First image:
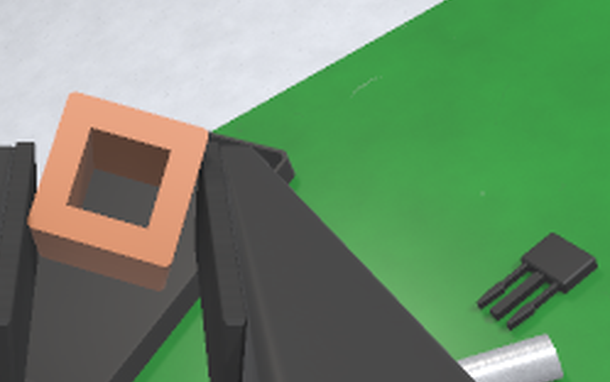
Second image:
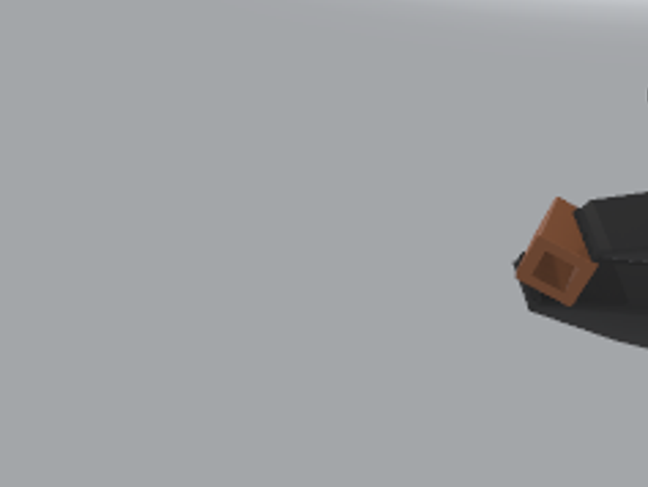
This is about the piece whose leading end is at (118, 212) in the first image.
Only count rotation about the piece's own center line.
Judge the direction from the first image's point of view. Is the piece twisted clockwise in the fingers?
Yes
